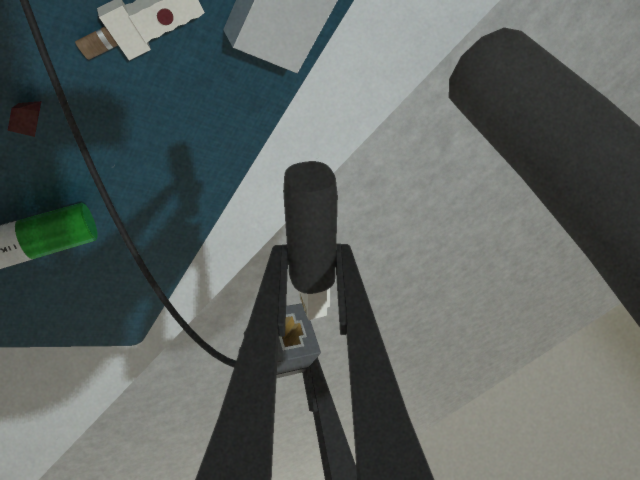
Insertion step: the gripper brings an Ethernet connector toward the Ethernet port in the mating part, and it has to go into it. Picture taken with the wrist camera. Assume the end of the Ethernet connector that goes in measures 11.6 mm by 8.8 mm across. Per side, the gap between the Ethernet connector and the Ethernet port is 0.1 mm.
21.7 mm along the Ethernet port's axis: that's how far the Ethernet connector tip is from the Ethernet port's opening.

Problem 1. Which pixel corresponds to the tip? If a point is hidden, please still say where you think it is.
(312, 305)

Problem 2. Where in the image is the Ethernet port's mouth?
(288, 331)

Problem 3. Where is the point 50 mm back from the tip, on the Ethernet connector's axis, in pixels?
(310, 190)

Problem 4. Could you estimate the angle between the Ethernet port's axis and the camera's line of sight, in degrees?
29°

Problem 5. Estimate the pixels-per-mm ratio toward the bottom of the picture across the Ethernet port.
2.4

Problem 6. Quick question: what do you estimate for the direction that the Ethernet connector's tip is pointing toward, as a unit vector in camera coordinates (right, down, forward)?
[0.00, 0.73, 0.68]

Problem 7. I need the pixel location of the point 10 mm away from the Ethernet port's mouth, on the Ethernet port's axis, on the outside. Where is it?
(296, 320)

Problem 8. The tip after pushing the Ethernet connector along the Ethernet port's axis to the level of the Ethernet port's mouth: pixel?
(294, 330)

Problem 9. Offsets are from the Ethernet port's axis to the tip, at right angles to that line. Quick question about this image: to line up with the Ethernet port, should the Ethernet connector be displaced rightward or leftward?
It should be displaced leftward.

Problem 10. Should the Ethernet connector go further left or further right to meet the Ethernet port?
left

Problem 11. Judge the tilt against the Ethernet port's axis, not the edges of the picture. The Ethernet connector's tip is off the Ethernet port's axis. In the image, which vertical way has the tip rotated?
Down

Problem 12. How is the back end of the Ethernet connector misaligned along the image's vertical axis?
Tilted up

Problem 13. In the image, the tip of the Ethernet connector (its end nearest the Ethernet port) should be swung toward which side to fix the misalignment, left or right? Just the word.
left

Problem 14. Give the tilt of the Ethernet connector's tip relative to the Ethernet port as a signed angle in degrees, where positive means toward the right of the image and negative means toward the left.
+19°

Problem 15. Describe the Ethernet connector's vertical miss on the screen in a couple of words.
Too far up

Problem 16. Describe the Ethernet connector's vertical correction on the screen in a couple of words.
Move it down
